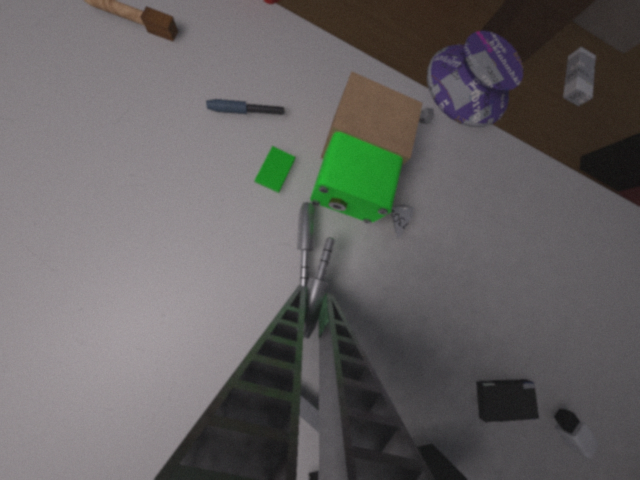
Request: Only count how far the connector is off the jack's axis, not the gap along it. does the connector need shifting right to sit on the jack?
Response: no
